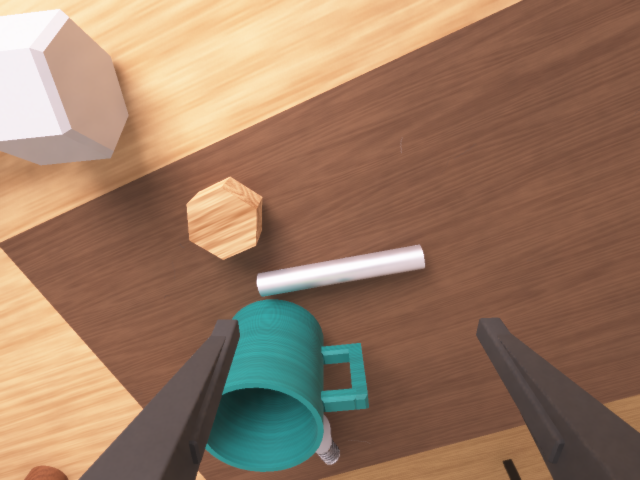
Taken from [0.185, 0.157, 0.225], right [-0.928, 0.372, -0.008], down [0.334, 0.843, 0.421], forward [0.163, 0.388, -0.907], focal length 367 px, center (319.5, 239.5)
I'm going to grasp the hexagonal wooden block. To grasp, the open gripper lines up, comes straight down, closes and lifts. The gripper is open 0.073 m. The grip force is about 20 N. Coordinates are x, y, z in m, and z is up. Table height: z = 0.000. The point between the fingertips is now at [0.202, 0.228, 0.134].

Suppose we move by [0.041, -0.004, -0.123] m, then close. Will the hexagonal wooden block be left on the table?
Yes

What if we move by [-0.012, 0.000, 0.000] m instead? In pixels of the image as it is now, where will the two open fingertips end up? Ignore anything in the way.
[275, 315] and [517, 314]

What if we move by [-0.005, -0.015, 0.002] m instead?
[230, 289] and [486, 287]

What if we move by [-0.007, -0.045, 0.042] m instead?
[88, 268] and [569, 264]

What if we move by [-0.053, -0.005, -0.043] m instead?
[378, 205] and [568, 204]

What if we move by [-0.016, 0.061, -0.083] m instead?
[343, 306] and [471, 306]

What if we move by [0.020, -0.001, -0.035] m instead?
[211, 285] and [393, 283]

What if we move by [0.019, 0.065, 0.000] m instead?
[272, 468] and [462, 468]

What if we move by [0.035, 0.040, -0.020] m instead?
[217, 395] and [393, 394]
